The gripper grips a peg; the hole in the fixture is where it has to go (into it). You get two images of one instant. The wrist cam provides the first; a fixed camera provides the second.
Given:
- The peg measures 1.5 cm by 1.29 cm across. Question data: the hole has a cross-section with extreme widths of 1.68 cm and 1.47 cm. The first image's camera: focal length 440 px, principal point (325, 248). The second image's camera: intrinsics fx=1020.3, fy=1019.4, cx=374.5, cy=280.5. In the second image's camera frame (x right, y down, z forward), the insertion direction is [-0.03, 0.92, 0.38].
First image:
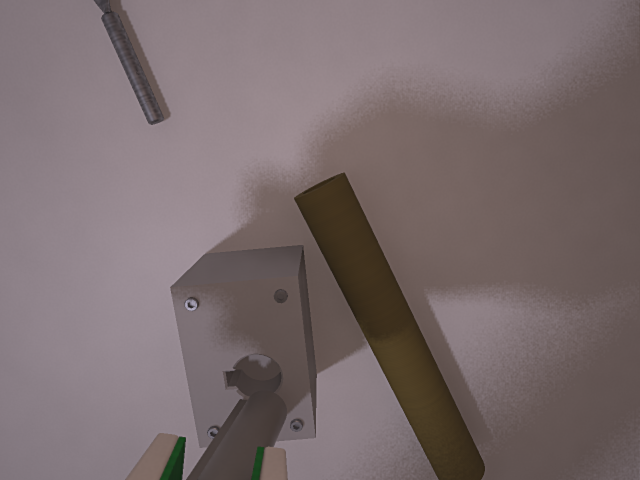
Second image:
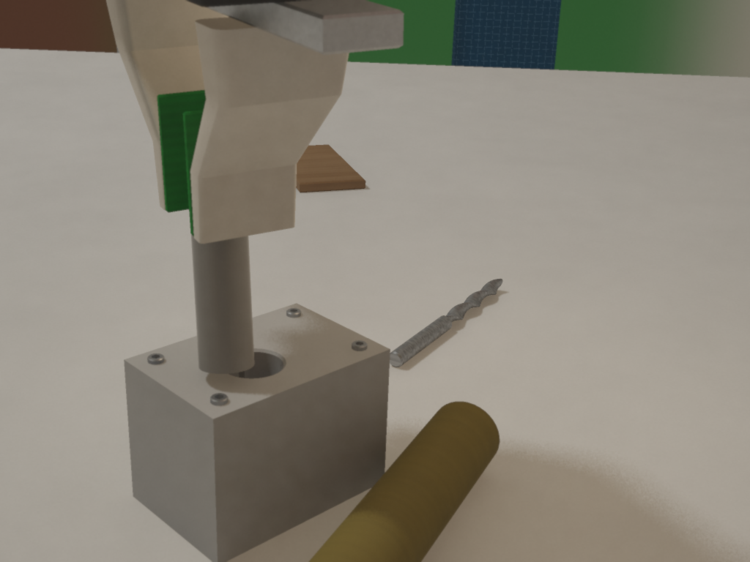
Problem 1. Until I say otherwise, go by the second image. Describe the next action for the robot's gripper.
Swing the peg's back end 10° toward the viewer, pivoting on its tip. Turn it 14° anticlockwise, as seen from its back end. Shift the peg 6 mm to the right and 7 mm away from the viewer. Then guide it straight in.
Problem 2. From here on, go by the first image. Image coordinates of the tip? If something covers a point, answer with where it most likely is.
(266, 410)
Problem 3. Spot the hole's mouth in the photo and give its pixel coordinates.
(257, 377)
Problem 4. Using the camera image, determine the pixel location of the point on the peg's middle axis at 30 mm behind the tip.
(230, 477)
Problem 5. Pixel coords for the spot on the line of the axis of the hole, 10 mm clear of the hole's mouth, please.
(252, 396)
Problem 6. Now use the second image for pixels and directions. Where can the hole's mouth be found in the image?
(253, 363)
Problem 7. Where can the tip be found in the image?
(226, 365)
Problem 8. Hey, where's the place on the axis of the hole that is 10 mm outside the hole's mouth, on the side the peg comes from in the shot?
(252, 325)
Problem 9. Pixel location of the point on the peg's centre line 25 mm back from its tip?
(221, 260)
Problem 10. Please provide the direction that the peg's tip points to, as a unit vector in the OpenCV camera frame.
[0.02, 0.97, 0.22]
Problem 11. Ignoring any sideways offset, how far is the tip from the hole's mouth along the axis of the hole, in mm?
3 mm
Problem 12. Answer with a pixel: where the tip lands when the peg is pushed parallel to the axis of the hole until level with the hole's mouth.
(226, 377)
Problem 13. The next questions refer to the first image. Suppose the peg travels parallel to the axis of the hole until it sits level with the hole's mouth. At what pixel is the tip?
(267, 403)
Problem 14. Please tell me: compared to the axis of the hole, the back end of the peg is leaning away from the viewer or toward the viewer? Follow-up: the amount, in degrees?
Toward, 1°
